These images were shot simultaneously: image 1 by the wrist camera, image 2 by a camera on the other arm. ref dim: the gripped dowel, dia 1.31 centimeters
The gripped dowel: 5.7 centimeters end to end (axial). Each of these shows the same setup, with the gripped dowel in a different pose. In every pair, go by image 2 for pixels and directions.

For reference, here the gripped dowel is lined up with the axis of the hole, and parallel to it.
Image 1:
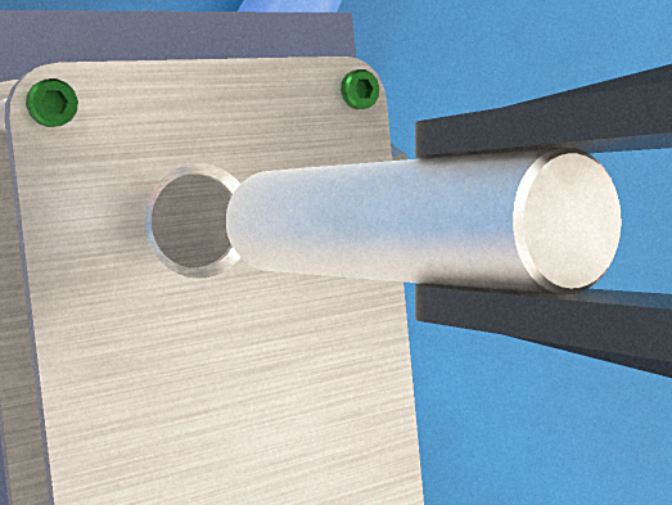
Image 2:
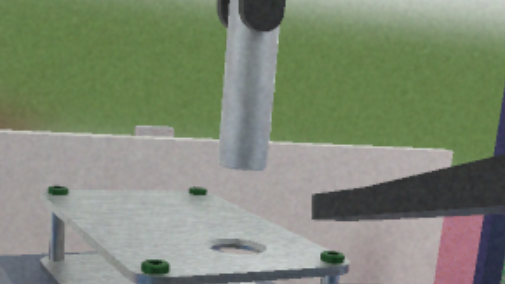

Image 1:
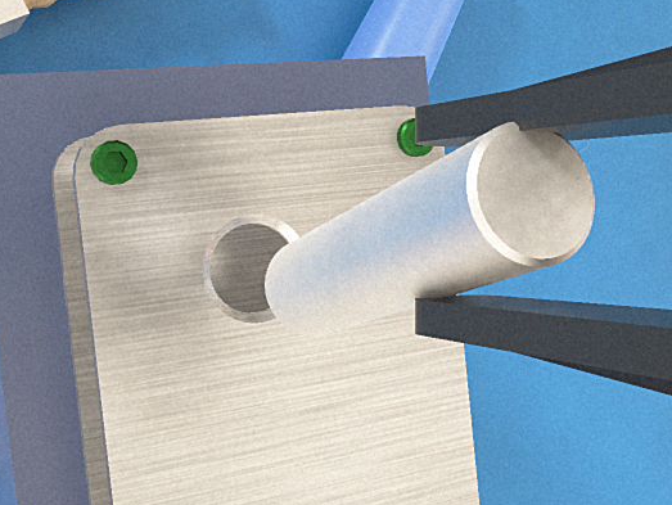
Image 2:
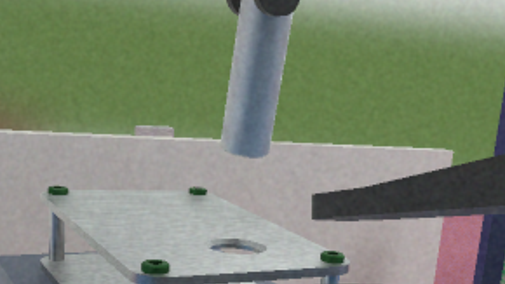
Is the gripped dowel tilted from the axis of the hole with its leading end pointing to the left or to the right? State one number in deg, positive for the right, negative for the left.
-4

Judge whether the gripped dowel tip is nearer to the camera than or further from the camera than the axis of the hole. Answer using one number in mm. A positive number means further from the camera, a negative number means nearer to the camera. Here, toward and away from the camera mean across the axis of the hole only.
1.6
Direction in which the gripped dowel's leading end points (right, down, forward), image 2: [-0.20, 0.89, 0.41]

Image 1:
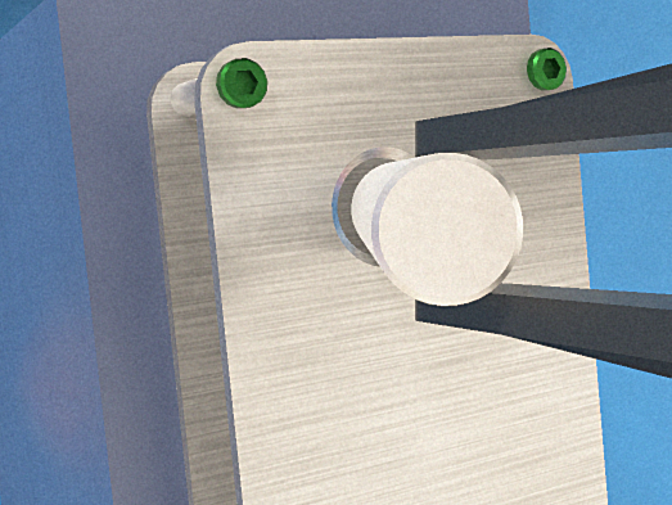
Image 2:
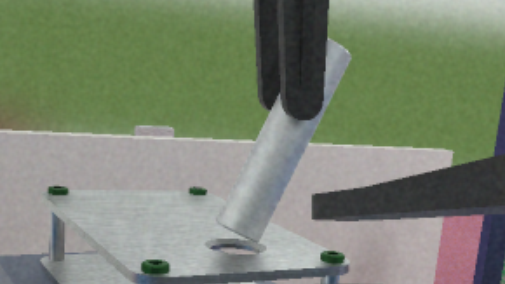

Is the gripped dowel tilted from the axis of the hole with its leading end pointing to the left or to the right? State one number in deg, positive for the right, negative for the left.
-22

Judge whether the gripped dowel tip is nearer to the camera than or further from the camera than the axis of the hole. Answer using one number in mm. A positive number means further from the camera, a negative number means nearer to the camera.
0.3
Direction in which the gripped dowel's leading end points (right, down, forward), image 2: [-0.45, 0.89, 0.00]

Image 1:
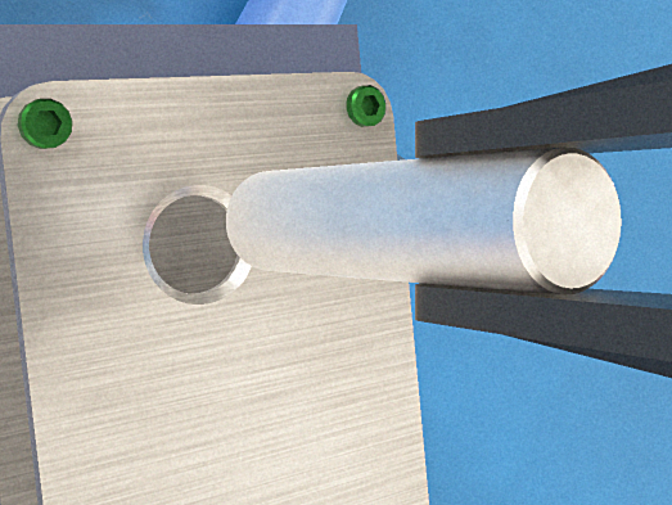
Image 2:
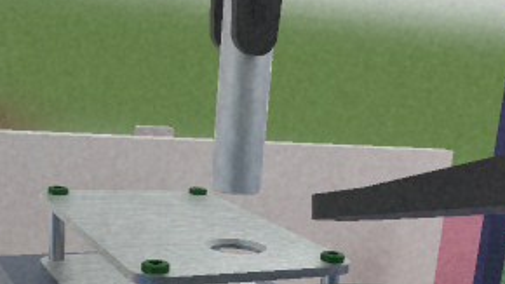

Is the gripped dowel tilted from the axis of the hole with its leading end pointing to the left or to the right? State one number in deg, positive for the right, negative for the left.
0

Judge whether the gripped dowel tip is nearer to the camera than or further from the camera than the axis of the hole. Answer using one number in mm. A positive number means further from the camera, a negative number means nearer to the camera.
-4.1
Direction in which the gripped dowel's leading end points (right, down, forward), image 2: [-0.11, 0.96, 0.24]

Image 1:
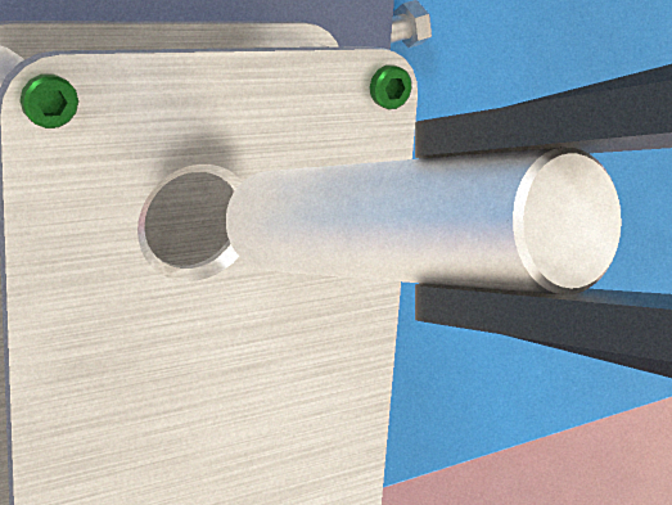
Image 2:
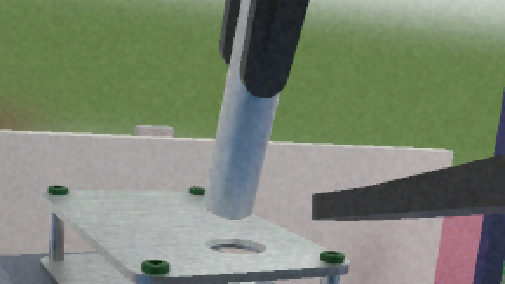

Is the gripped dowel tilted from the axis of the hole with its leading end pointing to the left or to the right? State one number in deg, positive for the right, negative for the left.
-7

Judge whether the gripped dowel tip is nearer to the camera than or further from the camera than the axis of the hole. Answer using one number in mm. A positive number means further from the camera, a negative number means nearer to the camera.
-5.4
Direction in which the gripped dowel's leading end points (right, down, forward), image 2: [-0.25, 0.84, 0.48]

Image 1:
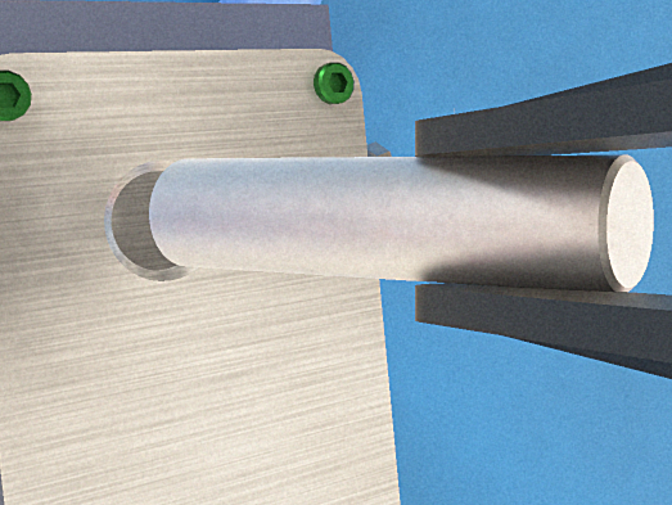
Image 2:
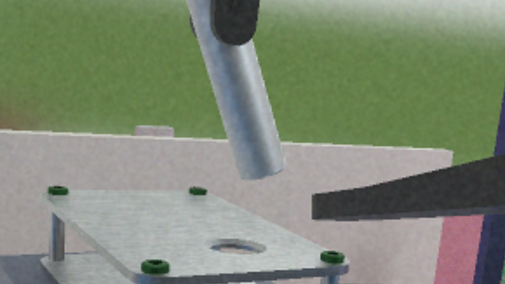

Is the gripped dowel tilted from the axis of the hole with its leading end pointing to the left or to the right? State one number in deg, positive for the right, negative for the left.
21

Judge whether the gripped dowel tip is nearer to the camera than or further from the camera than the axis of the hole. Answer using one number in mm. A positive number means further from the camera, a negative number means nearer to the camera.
1.2
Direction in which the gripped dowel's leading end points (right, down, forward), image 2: [0.23, 0.90, 0.37]
